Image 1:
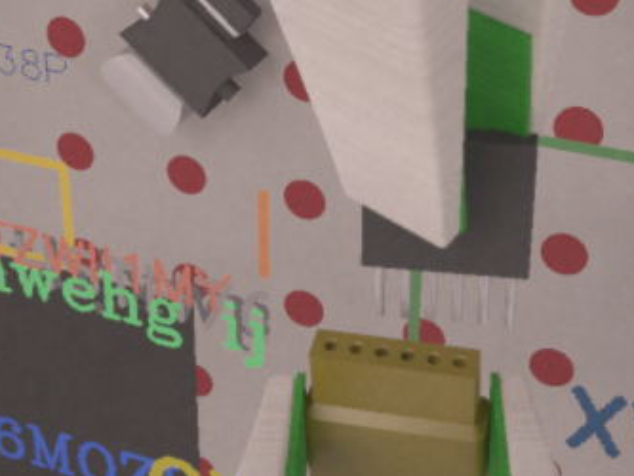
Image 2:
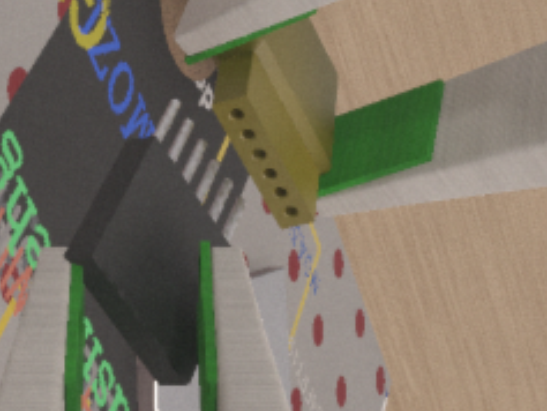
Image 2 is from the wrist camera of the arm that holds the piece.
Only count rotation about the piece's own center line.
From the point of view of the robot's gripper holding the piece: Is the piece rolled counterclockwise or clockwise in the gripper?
counterclockwise

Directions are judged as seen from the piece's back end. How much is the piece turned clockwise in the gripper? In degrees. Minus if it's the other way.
-32.7

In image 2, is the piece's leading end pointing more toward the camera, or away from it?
away

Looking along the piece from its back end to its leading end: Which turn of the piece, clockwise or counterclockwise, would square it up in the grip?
clockwise
